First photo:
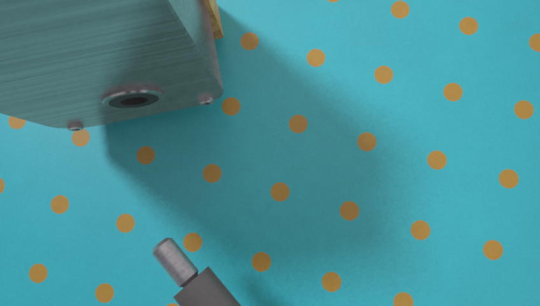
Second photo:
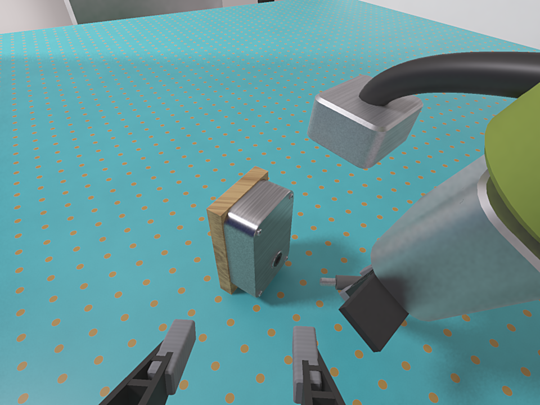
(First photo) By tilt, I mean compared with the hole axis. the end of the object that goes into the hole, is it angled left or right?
left

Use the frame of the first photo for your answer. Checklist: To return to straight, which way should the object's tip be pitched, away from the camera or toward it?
The tip should be pitched 10° toward the camera.

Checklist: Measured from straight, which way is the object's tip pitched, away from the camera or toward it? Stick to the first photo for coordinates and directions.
The tip is pitched 10° away from the camera.

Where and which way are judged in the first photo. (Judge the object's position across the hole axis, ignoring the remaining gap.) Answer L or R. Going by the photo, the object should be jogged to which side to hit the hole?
L
